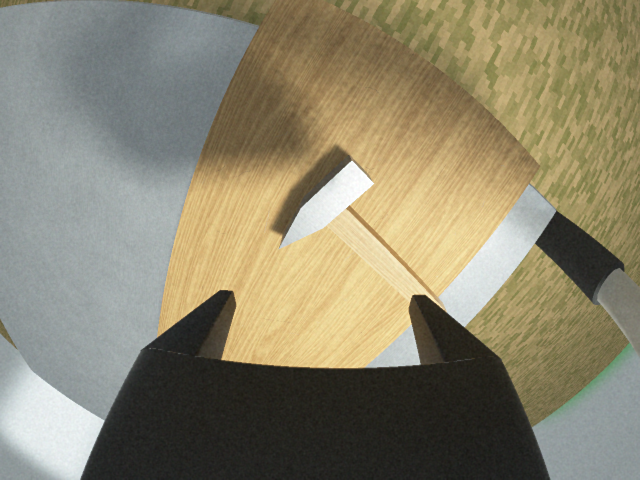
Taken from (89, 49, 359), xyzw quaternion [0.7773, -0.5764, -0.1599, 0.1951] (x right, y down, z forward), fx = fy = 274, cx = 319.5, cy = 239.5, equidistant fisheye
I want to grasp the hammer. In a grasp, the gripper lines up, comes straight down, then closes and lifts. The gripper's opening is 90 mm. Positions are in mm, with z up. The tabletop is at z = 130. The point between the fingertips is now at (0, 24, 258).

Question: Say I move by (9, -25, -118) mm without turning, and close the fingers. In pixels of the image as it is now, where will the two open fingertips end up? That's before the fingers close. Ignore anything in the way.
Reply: (303, 207) and (404, 210)

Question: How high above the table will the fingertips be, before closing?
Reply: 10 mm

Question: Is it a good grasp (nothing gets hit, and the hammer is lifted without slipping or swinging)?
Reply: No

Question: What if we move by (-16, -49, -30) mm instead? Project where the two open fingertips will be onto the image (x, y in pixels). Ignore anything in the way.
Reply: (318, 304) and (448, 302)

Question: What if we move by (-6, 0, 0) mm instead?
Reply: (233, 306) and (404, 310)

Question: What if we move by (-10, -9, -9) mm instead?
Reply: (252, 304) and (412, 307)

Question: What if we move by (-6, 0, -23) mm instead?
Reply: (244, 279) and (396, 283)

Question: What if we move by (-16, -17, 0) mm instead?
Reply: (262, 326) and (423, 327)

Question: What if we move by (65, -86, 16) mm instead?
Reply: (462, 255) and (588, 254)

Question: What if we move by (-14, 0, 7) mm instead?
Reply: (229, 325) and (400, 330)

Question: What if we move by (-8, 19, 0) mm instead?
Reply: (200, 299) and (370, 306)
